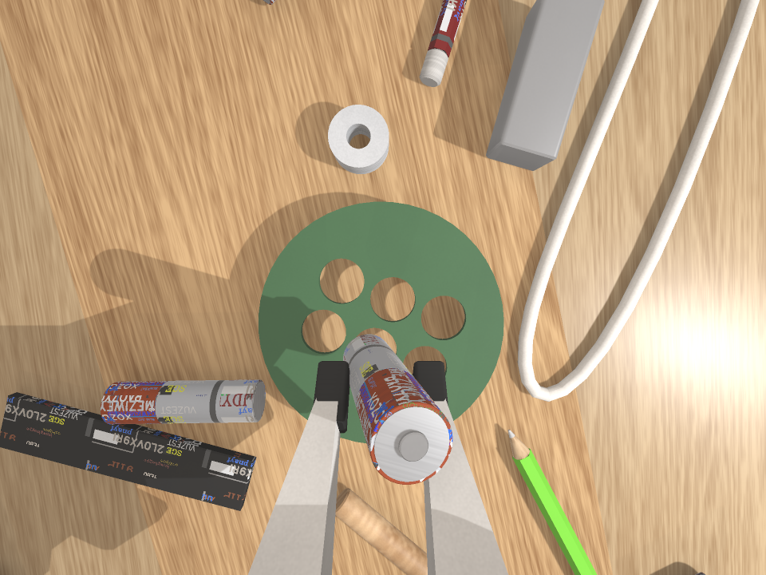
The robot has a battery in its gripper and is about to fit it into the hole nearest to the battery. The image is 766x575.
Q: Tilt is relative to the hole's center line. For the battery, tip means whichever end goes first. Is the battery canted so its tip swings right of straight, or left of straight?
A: Left
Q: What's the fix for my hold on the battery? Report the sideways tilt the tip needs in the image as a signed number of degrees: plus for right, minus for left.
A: 11°
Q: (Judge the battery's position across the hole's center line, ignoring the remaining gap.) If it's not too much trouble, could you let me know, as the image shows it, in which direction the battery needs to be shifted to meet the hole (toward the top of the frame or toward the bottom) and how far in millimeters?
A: Toward the bottom of the frame, 2 mm
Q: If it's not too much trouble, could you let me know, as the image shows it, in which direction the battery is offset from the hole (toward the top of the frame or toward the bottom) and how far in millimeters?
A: Toward the top of the frame, 2 mm
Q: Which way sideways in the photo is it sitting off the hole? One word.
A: left
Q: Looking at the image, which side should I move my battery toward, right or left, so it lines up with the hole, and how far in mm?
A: Right, 2 mm
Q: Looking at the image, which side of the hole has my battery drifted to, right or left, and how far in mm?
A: Left, 2 mm
